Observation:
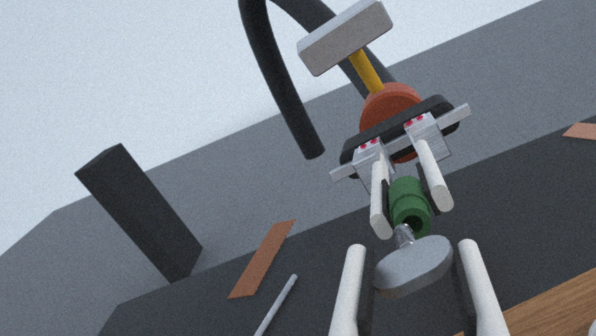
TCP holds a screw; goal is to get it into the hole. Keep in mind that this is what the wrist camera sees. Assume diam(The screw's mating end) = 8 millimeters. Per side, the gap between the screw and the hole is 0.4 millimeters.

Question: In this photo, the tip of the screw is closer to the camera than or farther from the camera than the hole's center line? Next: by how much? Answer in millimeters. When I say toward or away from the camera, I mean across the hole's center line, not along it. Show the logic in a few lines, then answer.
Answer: Tip at (402, 231), hole at (412, 224)
Gap along the axis ≈ 0.4 mm
Pushed straight in, it lands at (402, 231)
Its miss has a component of 5.2 px farther from the camera
Scale that way ≈ 2.14 px/mm
Offset = 5.2 / 2.14 = 2.4 mm
So: Farther, 2.4 mm
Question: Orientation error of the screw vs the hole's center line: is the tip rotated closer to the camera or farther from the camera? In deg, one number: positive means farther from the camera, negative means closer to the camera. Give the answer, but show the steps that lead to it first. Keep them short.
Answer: If it were straight, the screw would be seen about 28° from end-on
It's seen about 28° from end-on
Its back end leans 28 - 28 = 0°
So: 0
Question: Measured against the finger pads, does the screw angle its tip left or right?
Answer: Left
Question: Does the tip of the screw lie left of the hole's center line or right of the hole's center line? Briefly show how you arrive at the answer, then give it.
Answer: Tip at (402, 231), hole at (412, 224)
Gap along the axis ≈ 0.4 mm
Pushed straight in, it lands at (402, 231)
Its miss has a component of 10.8 px left
Scale that way ≈ 2.39 px/mm
Offset = 10.8 / 2.39 = 4.5 mm
So: Left
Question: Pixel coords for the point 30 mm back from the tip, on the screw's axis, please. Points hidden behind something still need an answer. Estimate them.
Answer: (414, 271)
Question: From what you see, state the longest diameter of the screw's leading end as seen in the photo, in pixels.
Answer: 18 px
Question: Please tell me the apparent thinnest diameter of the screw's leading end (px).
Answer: 16 px
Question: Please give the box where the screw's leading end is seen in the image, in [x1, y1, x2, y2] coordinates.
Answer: [393, 223, 411, 239]
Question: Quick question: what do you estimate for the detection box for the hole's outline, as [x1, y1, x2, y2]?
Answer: [401, 215, 423, 234]
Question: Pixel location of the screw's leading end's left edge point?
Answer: (393, 233)
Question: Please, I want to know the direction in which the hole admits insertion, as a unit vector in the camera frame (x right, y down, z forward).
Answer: [0.00, -0.32, 0.95]
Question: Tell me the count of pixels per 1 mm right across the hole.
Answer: 2.4
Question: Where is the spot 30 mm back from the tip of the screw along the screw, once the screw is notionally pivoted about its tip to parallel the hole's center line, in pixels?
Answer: (407, 272)
